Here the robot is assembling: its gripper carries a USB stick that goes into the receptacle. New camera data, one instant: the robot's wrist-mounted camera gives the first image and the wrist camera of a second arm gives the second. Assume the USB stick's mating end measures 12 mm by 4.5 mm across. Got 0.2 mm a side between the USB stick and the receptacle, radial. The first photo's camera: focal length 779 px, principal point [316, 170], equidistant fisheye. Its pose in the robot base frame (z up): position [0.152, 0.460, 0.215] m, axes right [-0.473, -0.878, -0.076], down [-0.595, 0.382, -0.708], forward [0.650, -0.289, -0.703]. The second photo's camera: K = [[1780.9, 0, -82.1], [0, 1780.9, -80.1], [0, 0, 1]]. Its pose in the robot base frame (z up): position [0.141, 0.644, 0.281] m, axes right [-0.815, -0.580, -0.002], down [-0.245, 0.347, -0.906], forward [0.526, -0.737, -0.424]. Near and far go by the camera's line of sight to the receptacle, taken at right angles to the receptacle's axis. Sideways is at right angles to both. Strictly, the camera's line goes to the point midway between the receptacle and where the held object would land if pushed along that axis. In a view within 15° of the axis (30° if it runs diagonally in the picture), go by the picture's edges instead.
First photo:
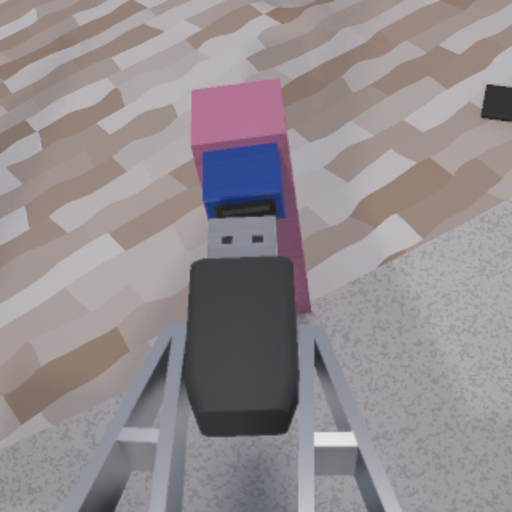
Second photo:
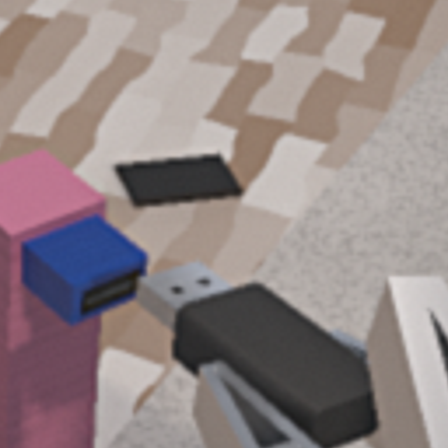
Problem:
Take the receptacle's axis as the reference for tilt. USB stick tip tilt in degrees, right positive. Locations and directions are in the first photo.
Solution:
3
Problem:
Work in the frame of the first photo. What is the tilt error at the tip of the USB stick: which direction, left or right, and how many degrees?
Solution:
Right, 3°
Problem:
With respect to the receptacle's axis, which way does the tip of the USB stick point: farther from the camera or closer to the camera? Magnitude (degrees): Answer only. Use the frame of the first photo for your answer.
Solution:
3° farther
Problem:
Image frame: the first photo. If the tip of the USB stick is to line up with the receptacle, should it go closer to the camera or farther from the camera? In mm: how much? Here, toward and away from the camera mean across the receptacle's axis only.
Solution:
9.9 mm farther
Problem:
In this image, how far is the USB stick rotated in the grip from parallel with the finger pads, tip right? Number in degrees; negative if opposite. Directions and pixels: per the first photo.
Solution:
-3
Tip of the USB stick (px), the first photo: [243, 225]
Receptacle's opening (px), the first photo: [245, 210]
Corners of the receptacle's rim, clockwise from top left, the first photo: [212, 206], [274, 198], [277, 214], [216, 222]
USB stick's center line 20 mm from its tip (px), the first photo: [242, 312]
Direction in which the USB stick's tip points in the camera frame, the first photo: [-0.06, -0.66, 0.75]
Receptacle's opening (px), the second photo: [111, 291]
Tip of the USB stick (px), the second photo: [167, 280]
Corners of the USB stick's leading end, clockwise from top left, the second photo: [137, 277], [198, 259], [195, 284], [135, 302]
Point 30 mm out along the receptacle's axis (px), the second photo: [233, 393]
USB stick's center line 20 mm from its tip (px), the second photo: [249, 345]
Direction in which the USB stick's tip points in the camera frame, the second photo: [-0.50, -0.32, 0.81]
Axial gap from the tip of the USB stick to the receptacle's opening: 12.9 mm
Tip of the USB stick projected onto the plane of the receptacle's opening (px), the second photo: [116, 240]
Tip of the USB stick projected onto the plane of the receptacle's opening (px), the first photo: [240, 175]
